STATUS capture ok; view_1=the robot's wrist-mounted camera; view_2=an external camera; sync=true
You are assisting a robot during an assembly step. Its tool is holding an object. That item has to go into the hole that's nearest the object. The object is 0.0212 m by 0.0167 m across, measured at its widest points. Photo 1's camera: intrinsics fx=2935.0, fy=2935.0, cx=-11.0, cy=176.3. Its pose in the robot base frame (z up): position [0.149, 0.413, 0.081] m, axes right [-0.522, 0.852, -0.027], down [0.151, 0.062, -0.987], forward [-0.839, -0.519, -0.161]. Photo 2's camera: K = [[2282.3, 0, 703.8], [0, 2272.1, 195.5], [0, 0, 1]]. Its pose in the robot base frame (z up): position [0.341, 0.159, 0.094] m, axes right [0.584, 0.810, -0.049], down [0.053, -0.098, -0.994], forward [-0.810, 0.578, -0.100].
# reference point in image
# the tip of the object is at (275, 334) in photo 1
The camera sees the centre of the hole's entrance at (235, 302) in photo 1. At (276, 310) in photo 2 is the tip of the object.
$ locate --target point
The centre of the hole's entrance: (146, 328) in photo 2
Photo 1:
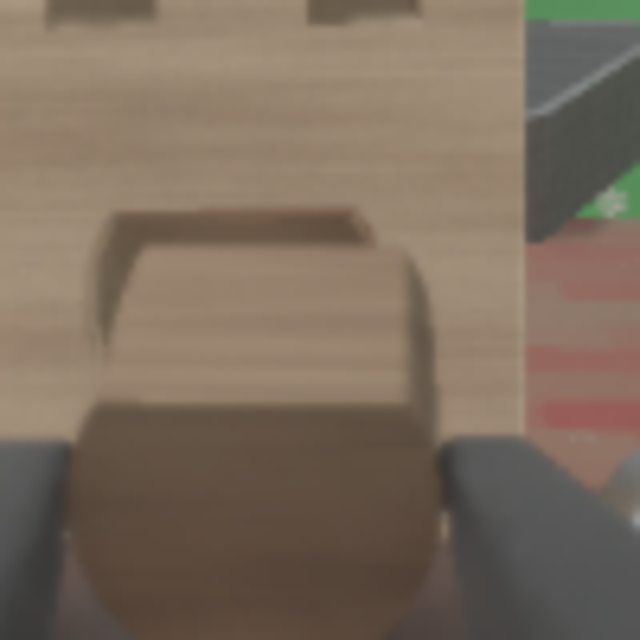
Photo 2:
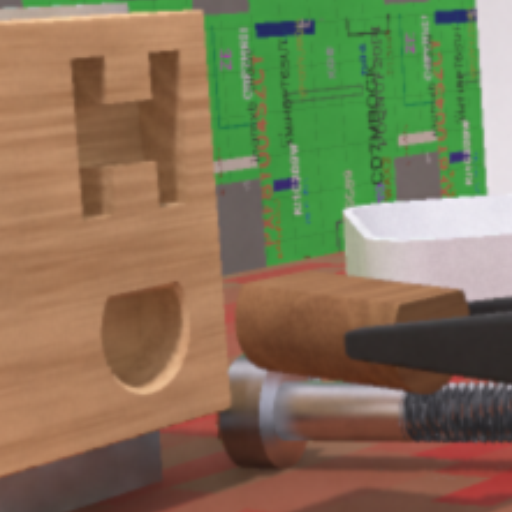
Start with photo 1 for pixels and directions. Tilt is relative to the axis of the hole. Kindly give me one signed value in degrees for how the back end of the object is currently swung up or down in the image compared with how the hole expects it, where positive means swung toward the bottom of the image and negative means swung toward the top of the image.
+4°

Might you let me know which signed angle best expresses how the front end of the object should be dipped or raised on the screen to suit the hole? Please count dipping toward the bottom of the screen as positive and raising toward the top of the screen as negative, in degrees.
+4°

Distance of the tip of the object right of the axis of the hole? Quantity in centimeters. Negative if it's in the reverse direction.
0.26

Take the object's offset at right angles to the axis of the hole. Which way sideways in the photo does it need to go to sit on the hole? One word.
left

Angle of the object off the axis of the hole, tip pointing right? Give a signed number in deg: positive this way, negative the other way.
3

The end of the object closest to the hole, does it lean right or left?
It leans right.

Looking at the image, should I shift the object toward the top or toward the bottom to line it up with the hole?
Shift it toward the bottom of the image.
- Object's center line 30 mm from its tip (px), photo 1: (255, 481)
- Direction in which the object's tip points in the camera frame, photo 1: [0.13, -0.23, 0.96]
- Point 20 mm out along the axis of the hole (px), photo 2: (235, 331)
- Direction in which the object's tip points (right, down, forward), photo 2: [-0.86, -0.08, 0.50]
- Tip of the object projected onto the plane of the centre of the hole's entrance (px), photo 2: (155, 307)
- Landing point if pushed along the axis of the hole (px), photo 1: (270, 257)
